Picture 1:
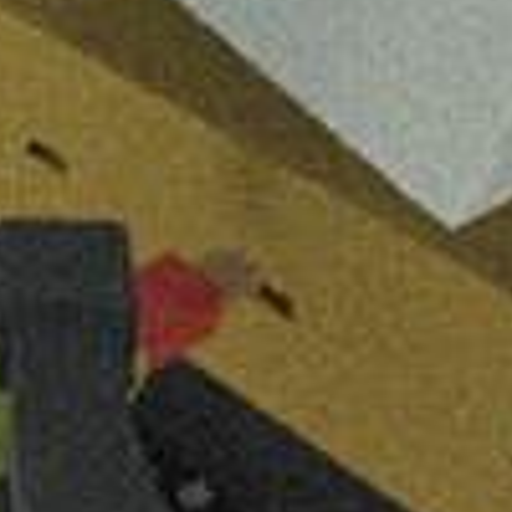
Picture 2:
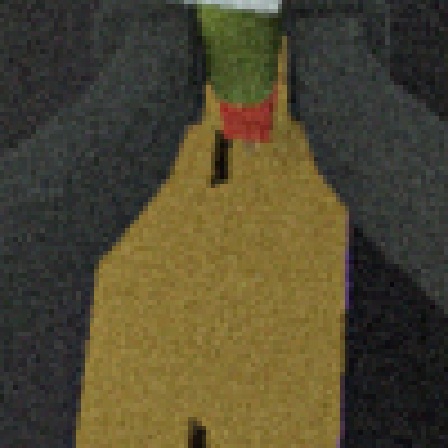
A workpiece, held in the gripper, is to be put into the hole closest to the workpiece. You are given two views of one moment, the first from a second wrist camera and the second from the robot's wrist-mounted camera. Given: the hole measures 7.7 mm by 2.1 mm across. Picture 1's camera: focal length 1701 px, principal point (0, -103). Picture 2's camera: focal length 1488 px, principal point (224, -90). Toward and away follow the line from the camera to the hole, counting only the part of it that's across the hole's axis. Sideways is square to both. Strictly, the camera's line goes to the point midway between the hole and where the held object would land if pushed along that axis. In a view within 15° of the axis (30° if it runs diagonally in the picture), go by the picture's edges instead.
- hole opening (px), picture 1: (267, 295)
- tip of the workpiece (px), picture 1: (246, 262)
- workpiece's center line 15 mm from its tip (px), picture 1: (153, 313)
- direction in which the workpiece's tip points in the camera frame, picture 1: [0.71, -0.19, 0.68]
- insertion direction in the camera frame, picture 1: [0.72, -0.16, 0.67]
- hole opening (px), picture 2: (222, 157)
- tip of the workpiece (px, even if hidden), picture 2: (254, 136)
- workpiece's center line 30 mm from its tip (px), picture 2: (244, 23)
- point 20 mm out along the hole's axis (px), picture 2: (216, 85)
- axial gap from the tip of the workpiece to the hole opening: 1.9 mm
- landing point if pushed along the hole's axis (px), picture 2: (254, 143)
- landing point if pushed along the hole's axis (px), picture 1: (257, 256)

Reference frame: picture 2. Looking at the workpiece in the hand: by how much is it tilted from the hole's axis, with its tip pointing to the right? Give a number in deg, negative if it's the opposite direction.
1.4

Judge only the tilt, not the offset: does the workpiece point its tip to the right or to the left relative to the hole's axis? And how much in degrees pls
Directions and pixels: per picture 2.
right, 1.4°
